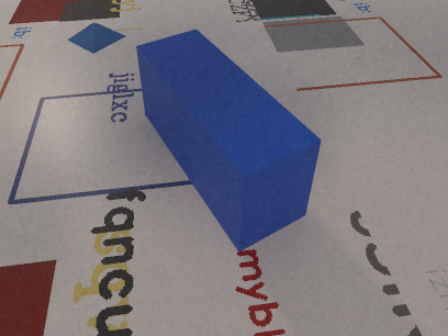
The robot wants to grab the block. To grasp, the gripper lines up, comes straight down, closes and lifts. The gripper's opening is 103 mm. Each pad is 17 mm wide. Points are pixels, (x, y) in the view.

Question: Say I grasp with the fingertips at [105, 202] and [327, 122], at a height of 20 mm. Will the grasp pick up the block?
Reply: Yes.
